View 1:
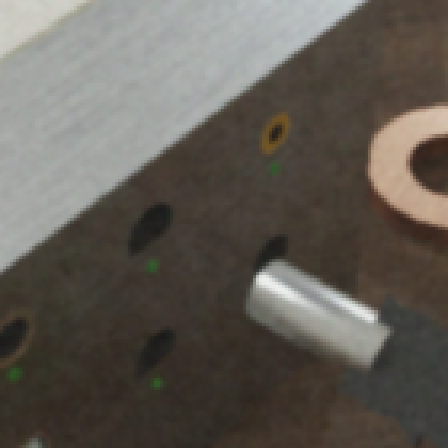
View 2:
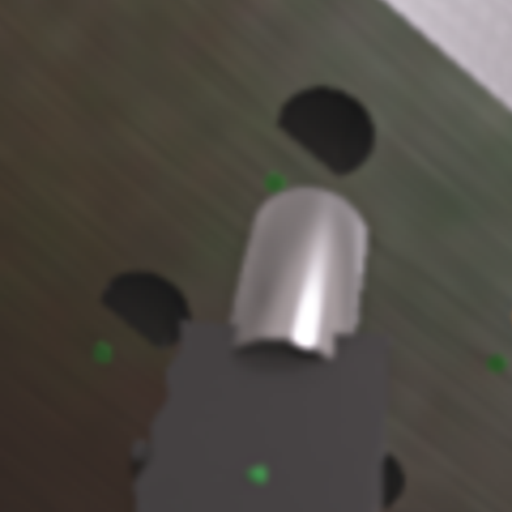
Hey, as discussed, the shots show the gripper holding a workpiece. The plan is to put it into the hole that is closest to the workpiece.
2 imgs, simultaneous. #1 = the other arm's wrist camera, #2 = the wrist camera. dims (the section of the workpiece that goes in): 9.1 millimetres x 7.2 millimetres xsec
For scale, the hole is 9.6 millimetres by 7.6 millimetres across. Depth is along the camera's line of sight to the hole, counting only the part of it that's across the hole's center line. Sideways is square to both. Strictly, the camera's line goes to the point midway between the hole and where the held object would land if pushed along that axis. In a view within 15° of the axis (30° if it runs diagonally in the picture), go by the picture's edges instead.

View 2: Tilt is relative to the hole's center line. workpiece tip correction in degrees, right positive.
4.7
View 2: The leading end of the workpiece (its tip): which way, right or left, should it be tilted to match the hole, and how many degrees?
Right, 4.7°
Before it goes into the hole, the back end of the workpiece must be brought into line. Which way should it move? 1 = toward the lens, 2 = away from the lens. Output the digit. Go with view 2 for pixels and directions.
1
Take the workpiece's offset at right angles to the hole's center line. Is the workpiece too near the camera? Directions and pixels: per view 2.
Yes
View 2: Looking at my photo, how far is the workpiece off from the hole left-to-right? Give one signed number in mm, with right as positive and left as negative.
+1.7 mm
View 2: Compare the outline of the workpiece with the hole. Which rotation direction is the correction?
Clockwise
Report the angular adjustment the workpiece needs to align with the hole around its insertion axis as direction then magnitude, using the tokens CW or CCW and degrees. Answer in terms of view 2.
CW 39.4
